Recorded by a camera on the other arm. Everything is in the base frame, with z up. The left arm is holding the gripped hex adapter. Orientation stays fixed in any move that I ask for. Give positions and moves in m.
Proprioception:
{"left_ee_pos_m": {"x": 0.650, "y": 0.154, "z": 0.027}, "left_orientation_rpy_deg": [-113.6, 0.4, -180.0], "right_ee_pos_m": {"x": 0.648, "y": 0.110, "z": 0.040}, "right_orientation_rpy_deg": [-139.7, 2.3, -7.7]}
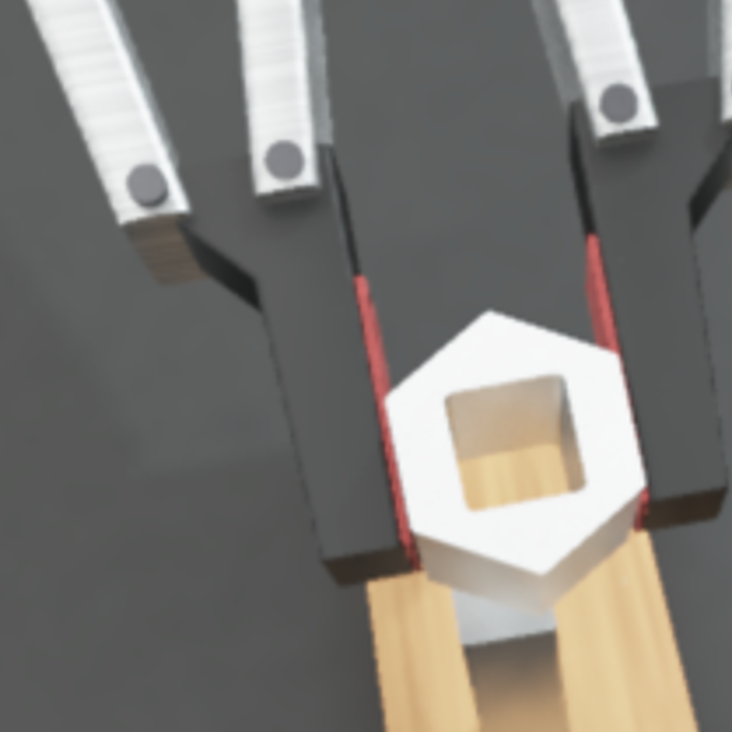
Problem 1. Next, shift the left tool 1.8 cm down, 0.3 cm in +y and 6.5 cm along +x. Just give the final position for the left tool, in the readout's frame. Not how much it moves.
{"x": 0.715, "y": 0.157, "z": 0.009}
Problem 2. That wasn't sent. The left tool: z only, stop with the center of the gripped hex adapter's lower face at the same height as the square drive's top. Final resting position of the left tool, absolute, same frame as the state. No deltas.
{"x": 0.650, "y": 0.154, "z": 0.009}
